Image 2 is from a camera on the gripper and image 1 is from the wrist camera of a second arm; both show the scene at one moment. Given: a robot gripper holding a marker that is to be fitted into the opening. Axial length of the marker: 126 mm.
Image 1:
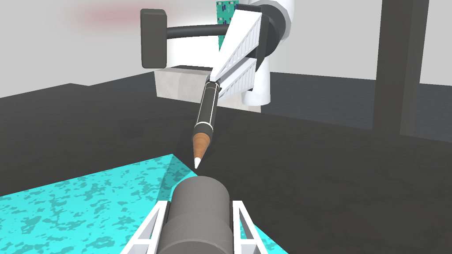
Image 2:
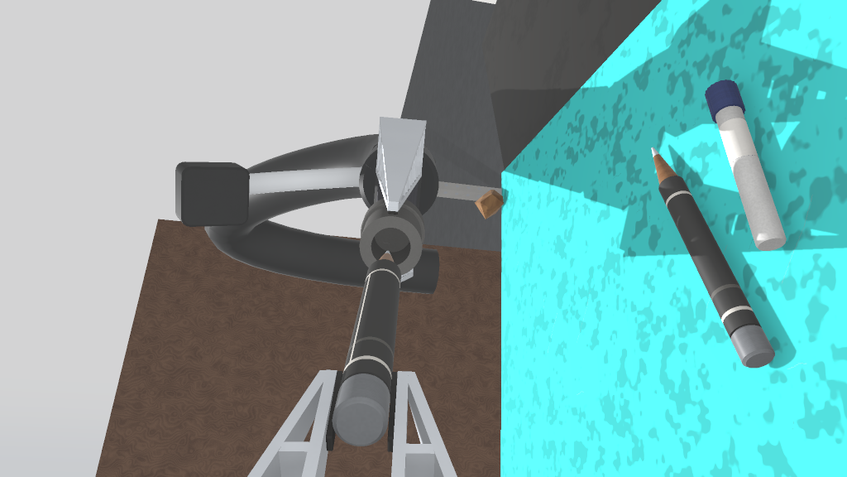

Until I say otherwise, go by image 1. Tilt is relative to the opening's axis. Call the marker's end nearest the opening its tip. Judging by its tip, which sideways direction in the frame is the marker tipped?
Left
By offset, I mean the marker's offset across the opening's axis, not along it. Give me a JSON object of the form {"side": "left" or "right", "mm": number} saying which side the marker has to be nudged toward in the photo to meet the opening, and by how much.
{"side": "right", "mm": 4.1}
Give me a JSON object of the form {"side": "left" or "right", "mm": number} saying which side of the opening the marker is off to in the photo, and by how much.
{"side": "left", "mm": 4.1}
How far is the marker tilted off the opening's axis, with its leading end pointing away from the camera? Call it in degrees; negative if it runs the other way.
+1
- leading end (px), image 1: (195, 167)
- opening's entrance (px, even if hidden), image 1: (200, 199)
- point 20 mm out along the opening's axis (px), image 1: (203, 174)
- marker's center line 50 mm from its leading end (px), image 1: (204, 122)
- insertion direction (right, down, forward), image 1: [0.00, 0.47, -0.88]
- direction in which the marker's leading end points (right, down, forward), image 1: [-0.04, 0.48, -0.88]
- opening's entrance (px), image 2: (390, 246)
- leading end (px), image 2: (387, 252)
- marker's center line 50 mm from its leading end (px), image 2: (380, 297)
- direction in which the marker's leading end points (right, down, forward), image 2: [0.00, -0.27, 0.96]
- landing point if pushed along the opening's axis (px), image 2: (390, 237)
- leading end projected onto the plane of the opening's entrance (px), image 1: (192, 198)
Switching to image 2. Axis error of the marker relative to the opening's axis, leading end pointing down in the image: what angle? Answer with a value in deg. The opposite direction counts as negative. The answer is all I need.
-2
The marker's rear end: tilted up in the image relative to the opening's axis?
no
